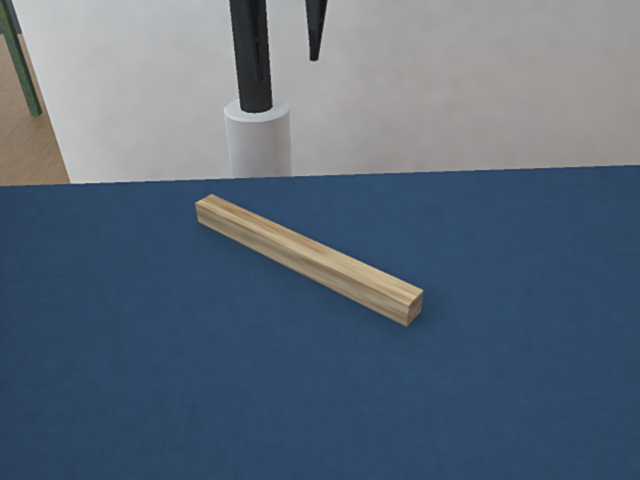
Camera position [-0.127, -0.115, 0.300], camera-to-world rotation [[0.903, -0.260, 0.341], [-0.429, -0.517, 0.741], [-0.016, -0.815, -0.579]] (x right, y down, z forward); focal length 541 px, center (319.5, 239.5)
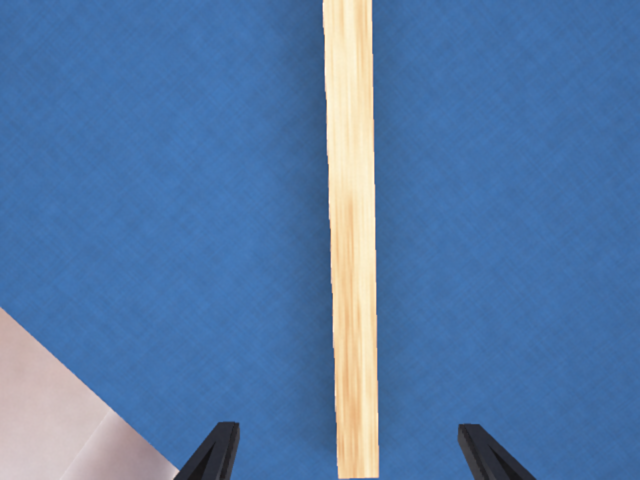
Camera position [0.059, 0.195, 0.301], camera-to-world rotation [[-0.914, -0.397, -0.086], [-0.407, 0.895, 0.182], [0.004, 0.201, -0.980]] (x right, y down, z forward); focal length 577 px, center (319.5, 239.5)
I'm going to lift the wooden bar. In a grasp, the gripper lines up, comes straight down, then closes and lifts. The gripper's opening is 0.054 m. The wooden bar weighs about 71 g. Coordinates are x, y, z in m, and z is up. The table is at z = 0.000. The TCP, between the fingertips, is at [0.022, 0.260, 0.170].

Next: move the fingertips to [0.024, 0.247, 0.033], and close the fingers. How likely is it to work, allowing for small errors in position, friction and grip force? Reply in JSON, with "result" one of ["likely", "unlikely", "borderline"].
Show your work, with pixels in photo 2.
Open fingertips: [283, 254] and [396, 255]
Their height above the table: 0.033 m
Way in: clear.
Between the pads: nothing. They close 0.011 m short of it.
Answer: {"result": "unlikely"}

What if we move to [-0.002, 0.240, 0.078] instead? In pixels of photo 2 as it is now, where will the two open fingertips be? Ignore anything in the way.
[342, 289] and [476, 291]

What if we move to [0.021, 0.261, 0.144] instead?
[251, 386] and [435, 388]

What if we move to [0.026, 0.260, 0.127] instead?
[244, 354] and [413, 356]

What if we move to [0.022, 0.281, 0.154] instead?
[219, 461] and [410, 462]
